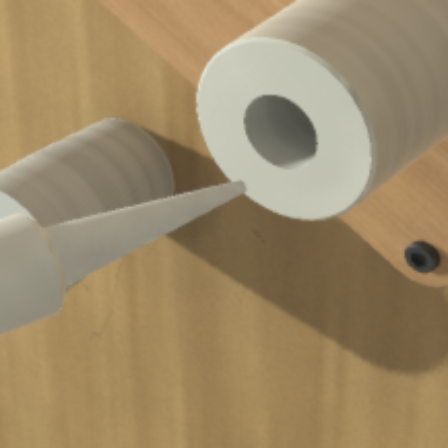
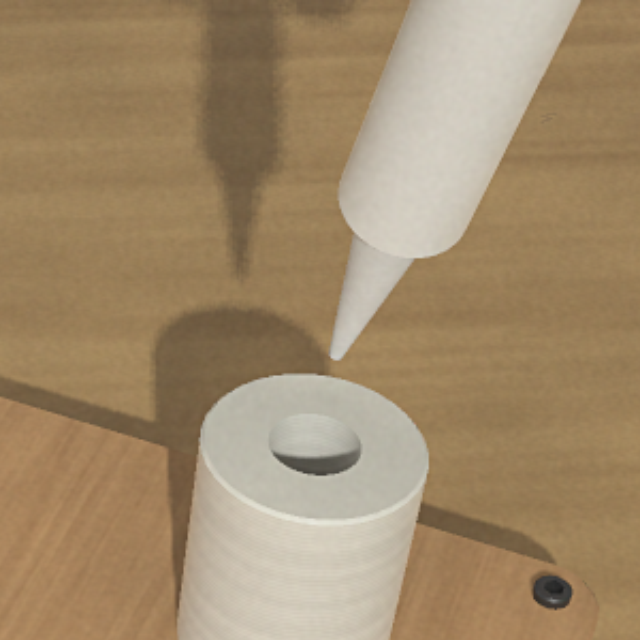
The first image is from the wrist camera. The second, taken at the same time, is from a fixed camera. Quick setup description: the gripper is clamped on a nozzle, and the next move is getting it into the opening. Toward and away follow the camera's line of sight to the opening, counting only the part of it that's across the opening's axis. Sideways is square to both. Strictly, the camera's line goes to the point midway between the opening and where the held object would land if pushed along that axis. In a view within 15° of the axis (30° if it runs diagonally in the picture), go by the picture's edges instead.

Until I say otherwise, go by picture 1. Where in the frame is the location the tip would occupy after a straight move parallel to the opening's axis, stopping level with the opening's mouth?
[297, 147]

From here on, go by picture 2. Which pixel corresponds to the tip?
[335, 353]

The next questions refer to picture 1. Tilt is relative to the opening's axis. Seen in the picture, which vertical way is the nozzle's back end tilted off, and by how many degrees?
Up, 13°

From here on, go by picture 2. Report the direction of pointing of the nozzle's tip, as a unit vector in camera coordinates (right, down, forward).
[-0.13, 0.43, 0.89]

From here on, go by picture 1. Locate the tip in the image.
[242, 186]

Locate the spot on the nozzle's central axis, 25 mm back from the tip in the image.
[30, 266]

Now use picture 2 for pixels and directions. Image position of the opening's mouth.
[314, 444]

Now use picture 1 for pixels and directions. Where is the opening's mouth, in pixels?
[279, 132]

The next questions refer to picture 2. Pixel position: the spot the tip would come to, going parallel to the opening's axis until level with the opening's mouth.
[322, 429]

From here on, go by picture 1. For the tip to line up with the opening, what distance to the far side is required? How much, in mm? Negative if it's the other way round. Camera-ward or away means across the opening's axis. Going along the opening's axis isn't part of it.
0.5

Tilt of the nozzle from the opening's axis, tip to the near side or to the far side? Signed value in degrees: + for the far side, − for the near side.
-15

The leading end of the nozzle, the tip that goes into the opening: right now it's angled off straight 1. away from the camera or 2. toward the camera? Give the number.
2

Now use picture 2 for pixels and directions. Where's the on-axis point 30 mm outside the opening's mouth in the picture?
[360, 183]
